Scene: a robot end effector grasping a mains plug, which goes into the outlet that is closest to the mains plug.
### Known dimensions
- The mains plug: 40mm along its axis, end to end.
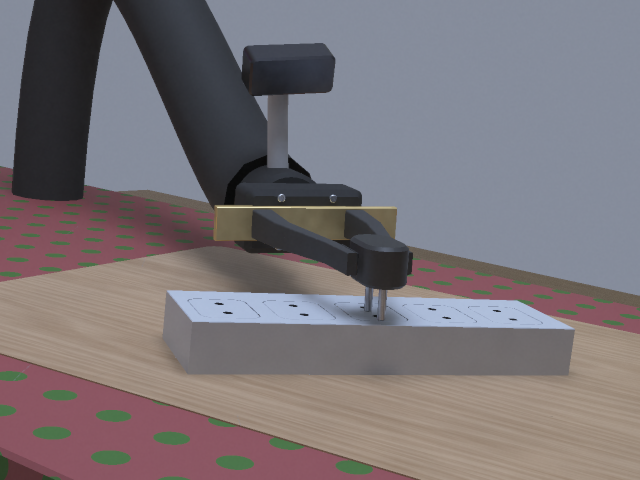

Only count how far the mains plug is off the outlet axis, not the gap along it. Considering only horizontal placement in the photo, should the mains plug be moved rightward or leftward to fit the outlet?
It should be moved leftward.
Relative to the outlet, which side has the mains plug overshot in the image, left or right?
Right
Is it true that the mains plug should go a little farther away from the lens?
Yes
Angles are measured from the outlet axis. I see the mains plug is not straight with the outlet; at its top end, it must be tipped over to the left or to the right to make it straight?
It must be tipped to the right.
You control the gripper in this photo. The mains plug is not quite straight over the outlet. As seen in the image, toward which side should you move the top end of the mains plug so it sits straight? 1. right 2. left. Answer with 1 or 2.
1
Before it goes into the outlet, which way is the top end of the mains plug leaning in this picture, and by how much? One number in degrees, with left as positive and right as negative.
3°
